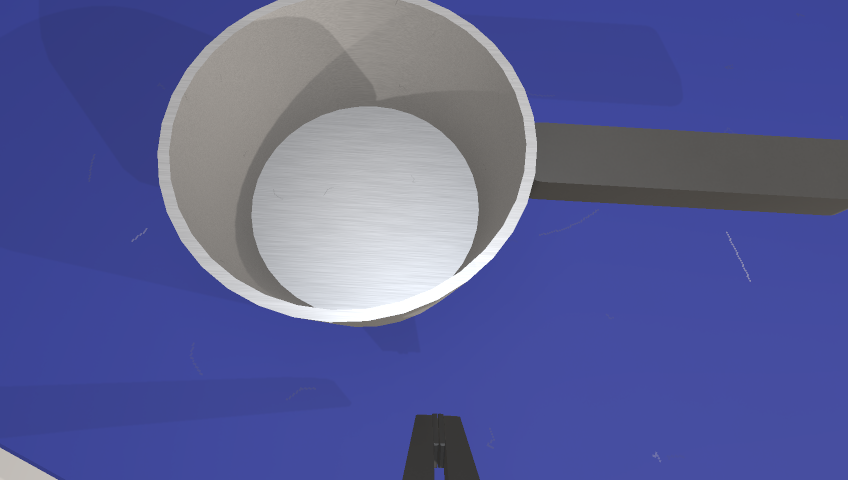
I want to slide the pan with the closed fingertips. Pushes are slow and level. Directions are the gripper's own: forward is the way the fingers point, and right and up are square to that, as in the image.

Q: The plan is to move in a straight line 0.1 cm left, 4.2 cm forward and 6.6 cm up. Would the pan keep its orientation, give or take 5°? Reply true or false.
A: false
